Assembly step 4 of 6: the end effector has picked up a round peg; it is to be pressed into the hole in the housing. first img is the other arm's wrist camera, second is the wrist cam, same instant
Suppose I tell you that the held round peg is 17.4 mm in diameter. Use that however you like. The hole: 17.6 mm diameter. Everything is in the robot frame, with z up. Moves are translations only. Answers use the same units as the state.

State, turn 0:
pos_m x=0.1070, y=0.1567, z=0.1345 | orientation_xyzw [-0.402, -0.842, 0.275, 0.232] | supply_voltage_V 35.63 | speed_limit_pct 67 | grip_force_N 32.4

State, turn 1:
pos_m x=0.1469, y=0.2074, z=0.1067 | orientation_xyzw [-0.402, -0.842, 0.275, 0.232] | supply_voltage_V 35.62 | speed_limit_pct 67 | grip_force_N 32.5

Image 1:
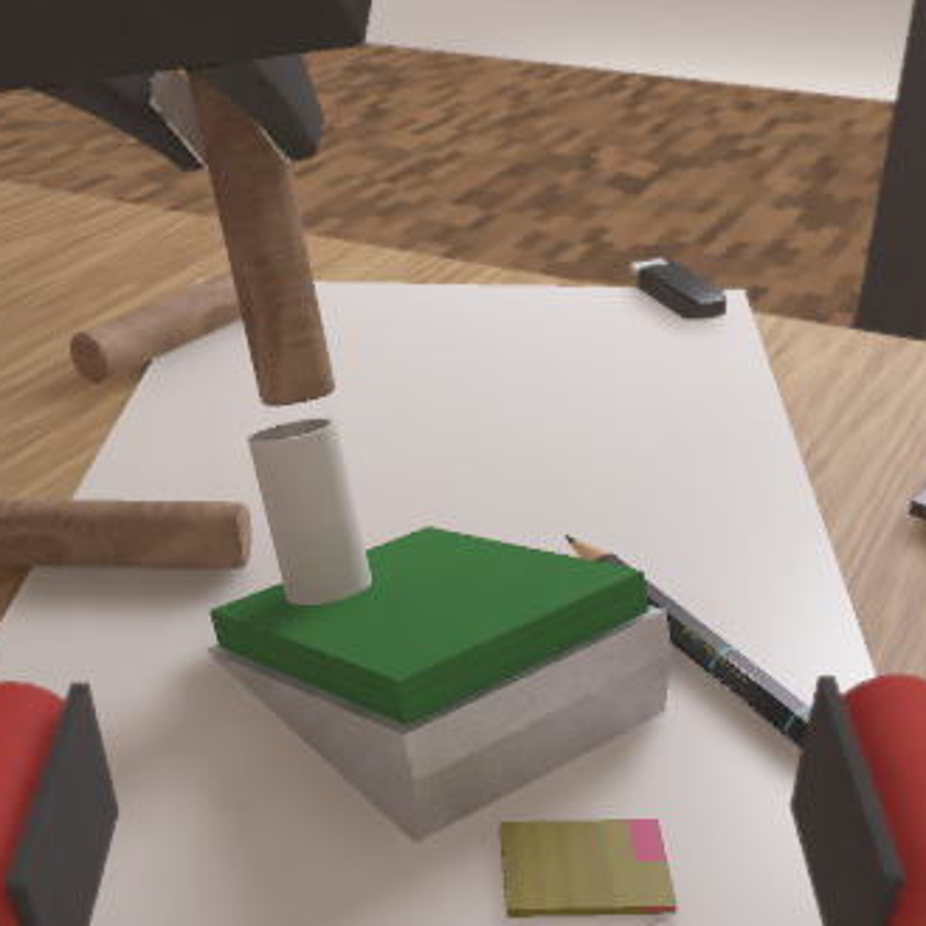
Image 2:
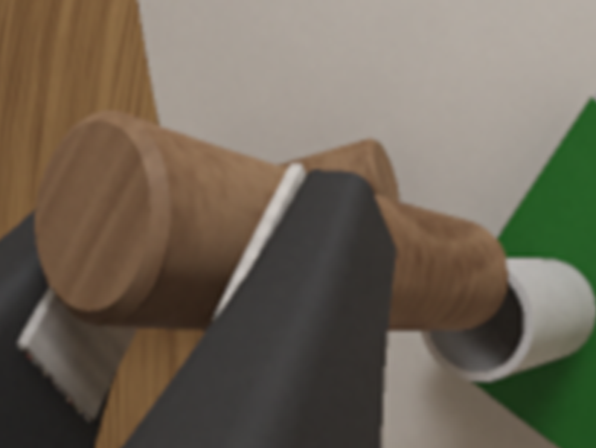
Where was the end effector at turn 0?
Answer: x=0.1070, y=0.1567, z=0.1345
